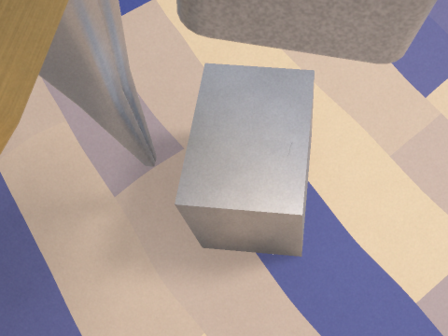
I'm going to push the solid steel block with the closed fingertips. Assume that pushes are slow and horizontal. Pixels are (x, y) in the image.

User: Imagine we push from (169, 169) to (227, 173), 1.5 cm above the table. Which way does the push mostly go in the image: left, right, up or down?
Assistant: right

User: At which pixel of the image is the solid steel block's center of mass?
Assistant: (255, 164)

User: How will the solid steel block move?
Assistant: It slides along with almost no turn.
